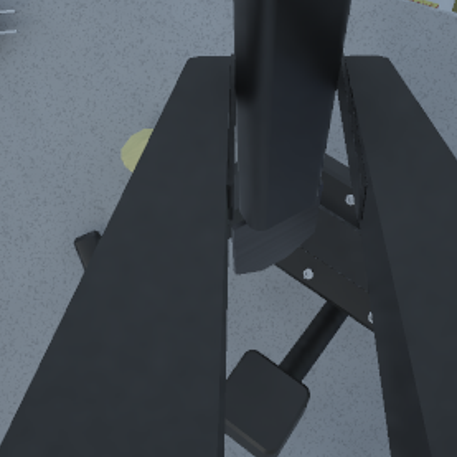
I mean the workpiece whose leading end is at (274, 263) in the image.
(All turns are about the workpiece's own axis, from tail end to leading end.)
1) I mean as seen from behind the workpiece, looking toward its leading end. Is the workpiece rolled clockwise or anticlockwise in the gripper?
Anticlockwise

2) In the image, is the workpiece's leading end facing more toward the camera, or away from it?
Away

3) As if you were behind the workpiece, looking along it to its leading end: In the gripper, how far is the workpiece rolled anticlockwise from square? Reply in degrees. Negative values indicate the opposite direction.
29.4

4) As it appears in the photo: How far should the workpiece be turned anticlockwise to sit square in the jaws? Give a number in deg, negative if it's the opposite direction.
-29.4

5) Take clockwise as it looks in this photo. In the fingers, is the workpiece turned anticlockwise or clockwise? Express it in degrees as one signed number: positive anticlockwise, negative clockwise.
29.4
